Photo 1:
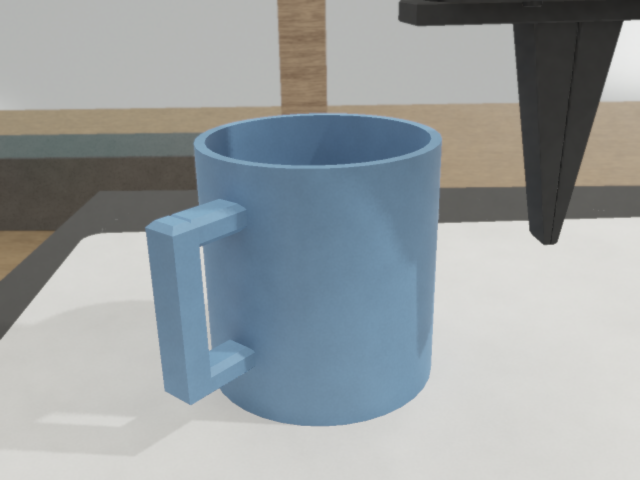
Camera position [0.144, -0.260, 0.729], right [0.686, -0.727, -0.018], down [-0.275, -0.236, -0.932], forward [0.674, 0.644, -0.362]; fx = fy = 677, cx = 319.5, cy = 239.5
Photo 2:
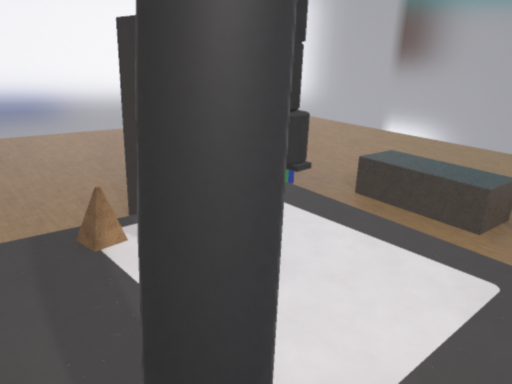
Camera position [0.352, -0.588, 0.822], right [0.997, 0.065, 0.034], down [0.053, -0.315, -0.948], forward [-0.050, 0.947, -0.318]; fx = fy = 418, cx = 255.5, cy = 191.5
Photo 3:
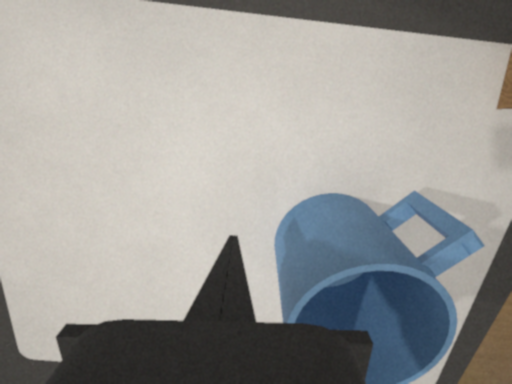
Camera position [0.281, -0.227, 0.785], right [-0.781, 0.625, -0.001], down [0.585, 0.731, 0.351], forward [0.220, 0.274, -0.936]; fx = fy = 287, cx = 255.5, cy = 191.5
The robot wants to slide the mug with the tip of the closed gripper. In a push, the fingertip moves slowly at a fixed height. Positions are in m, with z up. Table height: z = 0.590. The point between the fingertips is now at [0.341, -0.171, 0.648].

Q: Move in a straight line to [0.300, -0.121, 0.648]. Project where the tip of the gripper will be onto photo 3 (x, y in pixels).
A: [347, 264]

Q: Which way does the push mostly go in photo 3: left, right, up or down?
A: right

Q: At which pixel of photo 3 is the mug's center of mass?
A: [348, 267]

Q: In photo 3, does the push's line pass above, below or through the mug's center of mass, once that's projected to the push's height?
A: Above it

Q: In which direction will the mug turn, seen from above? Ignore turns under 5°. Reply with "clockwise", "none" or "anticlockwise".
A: clockwise
